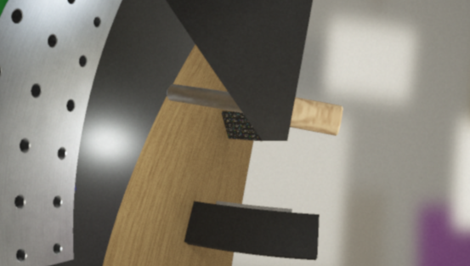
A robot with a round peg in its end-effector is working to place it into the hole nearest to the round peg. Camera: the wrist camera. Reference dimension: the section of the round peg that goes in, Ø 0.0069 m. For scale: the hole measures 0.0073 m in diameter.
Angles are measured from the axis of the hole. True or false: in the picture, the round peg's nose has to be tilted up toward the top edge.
False

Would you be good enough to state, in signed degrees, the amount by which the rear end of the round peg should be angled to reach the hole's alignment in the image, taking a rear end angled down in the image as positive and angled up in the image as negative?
-6°

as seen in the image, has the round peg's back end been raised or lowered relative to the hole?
it's been lowered.

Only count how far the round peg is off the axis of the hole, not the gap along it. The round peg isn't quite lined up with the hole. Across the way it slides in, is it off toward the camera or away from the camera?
away

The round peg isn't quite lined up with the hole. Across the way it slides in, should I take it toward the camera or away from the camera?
toward

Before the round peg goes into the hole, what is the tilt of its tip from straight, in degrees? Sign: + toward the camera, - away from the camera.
-4°

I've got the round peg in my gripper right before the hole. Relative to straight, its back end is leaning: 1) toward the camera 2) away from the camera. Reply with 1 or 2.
1

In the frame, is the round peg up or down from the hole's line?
It's down from the line in the frame.
